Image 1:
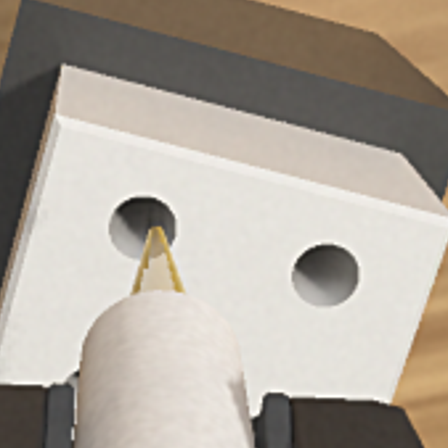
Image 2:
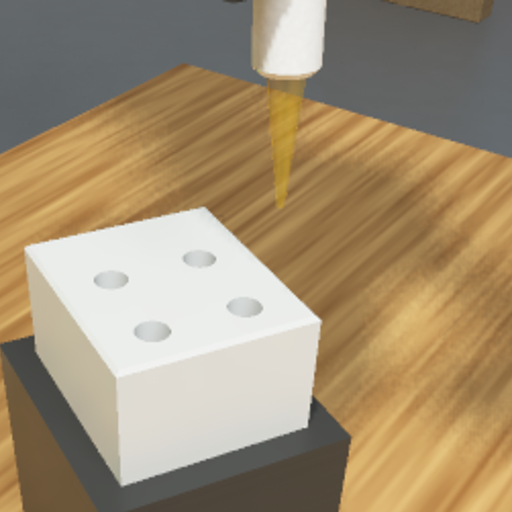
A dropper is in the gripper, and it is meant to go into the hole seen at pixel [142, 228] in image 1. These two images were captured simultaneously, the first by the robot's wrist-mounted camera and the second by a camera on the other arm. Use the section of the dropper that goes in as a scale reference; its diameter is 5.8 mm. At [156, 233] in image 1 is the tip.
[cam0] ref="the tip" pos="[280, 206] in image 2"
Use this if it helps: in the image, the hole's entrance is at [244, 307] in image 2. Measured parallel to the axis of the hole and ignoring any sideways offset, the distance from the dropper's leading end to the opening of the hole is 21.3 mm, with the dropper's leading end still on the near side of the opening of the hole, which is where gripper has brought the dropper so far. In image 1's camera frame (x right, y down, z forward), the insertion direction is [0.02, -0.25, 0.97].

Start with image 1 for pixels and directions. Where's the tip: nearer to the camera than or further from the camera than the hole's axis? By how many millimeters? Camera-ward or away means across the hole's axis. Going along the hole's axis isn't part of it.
6 mm nearer
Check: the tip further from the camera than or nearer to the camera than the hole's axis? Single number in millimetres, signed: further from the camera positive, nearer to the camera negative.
-6
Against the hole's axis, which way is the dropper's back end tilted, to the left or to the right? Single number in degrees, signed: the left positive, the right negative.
2
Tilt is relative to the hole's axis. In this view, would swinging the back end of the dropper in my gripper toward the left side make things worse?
Yes
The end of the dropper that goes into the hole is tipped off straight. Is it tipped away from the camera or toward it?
toward
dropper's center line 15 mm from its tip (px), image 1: [159, 321]
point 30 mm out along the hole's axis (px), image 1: [154, 359]
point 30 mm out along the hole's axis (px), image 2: [255, 136]
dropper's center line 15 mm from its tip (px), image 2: [284, 106]
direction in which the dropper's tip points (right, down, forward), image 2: [0.01, 0.77, 0.64]
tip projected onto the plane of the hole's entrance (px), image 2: [270, 324]
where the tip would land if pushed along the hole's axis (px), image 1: [147, 159]
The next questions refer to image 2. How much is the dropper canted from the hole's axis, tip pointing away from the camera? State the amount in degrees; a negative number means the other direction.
-4
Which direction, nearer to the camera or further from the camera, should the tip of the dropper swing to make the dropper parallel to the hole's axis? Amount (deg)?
4° further
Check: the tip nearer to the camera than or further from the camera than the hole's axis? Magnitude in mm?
5 mm nearer
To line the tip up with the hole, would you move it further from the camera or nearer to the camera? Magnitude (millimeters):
5 mm further
